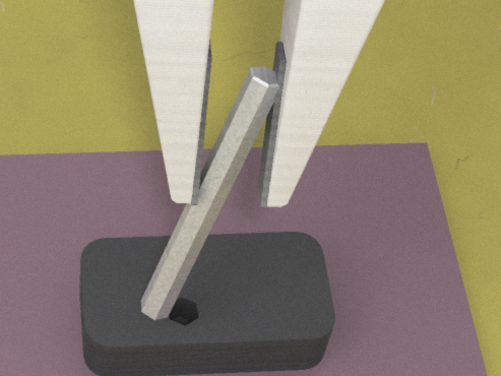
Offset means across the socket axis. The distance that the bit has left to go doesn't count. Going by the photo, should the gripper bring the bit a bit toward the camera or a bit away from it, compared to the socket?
A bit away from the camera, 5.7 mm.
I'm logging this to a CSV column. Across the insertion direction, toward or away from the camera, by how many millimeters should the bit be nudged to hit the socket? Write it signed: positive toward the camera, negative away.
-5.7
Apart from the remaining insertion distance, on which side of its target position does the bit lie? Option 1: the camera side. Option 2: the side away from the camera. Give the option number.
1
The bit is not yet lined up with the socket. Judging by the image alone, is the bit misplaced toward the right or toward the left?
Toward the left
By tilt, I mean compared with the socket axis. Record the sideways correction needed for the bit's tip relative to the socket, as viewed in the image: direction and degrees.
Right, 14°
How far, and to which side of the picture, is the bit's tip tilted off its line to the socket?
14° to the left
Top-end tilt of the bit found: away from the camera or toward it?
The top end is tilted 16° away from the camera.
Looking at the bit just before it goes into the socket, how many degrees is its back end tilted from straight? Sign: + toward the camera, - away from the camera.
-16°
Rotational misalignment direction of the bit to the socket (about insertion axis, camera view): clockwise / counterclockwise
clockwise
